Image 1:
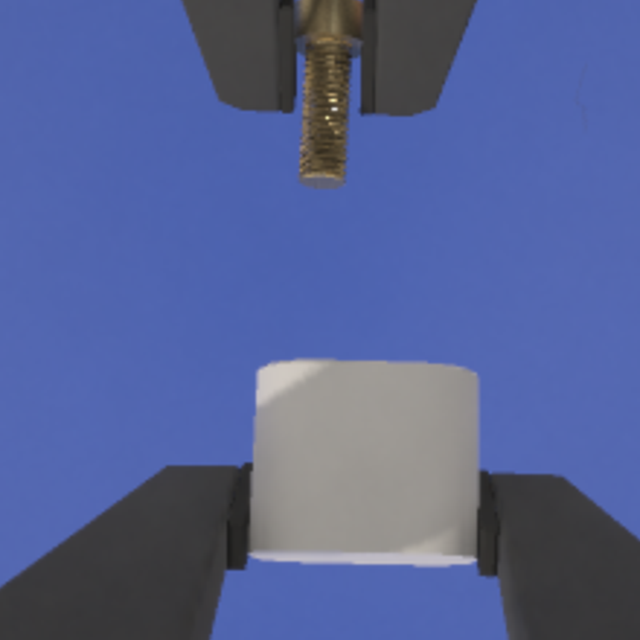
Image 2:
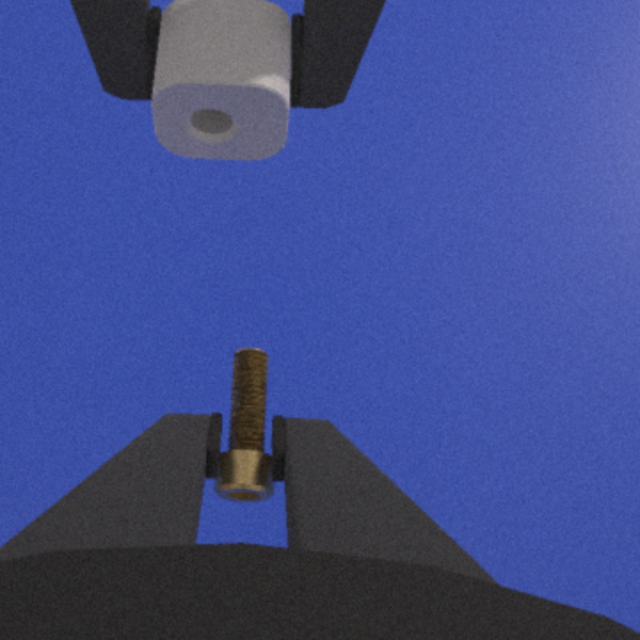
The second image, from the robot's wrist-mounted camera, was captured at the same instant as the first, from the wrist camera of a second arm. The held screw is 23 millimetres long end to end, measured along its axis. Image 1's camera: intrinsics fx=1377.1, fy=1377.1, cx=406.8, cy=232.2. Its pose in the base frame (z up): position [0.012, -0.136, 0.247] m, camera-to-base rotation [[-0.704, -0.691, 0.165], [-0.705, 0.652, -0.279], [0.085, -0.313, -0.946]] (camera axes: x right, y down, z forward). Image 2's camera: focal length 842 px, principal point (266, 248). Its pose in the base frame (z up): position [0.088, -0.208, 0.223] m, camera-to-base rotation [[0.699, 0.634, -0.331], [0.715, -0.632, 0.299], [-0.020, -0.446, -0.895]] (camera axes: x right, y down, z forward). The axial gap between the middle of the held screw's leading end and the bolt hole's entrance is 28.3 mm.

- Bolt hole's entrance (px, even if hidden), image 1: (383, 381)
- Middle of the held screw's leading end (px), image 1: (322, 182)
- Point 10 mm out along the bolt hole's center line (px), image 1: (386, 282)
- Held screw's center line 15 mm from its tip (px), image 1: (328, 66)
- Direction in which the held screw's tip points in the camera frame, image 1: [-0.03, 0.97, -0.25]
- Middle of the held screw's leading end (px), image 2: (251, 354)
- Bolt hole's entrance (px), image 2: (211, 126)
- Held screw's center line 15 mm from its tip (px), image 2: (246, 442)
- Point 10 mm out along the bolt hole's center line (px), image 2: (207, 179)
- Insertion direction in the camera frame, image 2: [0.03, -0.88, 0.48]
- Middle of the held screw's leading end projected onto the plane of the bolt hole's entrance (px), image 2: (257, 208)
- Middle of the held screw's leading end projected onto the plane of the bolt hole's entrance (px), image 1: (312, 416)
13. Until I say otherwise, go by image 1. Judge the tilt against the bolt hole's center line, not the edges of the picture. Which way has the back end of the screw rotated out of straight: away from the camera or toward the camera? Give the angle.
Toward the camera, 2°
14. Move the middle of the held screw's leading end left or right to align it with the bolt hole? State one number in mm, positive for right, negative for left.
7.4
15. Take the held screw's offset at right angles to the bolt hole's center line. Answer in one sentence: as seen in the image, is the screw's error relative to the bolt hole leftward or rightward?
Its error is leftward.
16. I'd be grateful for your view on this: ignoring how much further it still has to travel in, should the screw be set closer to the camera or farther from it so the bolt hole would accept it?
closer
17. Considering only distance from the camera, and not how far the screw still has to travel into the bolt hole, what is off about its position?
It is too far from the camera
